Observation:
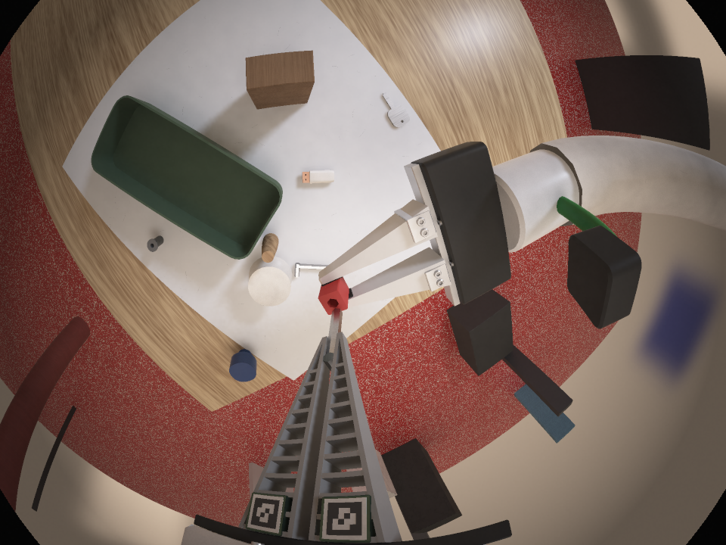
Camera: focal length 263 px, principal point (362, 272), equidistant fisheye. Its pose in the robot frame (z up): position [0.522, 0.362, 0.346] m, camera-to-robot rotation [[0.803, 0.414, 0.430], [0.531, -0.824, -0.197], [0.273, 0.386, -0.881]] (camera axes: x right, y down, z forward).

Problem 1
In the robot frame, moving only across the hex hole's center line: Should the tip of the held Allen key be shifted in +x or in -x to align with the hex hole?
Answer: -x
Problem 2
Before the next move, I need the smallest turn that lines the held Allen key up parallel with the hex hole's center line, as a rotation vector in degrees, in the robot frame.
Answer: [1, 0, 0]
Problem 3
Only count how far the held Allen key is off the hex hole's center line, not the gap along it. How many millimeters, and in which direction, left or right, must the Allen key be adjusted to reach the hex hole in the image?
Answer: 3.8 mm, left
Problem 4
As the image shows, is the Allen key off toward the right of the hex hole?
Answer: Yes
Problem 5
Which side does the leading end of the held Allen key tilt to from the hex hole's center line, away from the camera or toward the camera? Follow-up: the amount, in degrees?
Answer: Away, 0.9°
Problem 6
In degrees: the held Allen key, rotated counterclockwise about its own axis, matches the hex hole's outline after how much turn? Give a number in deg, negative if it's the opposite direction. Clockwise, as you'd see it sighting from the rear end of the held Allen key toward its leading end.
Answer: 0.7
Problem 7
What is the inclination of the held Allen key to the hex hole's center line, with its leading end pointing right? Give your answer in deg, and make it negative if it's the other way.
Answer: 0.0
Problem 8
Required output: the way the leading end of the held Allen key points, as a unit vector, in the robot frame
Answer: [0.18, 0.21, -0.96]
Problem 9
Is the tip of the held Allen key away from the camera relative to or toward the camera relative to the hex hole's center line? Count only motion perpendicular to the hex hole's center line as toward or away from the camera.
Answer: Away
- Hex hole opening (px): (332, 303)
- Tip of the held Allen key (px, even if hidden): (337, 311)
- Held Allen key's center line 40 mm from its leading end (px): (332, 354)
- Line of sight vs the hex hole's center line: 36.3°
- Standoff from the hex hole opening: 1.6 mm
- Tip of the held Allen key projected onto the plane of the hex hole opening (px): (337, 310)
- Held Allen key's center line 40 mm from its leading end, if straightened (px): (332, 355)
